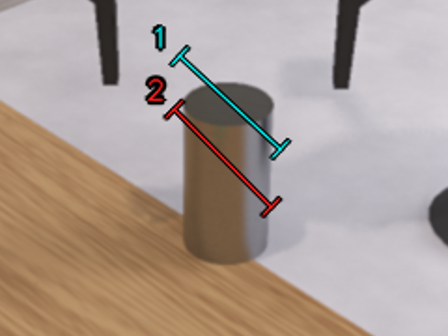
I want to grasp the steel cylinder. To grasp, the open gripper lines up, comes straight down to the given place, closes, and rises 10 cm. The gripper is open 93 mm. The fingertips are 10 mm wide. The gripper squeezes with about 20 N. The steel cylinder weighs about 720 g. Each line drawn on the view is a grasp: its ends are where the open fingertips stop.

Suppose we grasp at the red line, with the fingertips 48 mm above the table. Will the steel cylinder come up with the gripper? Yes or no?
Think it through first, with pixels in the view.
Open fingertips: (174, 109) and (271, 206)
Way in: clear.
The fingers overlap it by 25 mm from their tips.
Width at the pads: 39 mm
Once gripped, the pads press on it head-on.
Weight: about 720 g
Center of mass: (226, 174), 4 mm horizontally from the middle of where it's gripped
The pads can hold that.
Answer: Yes
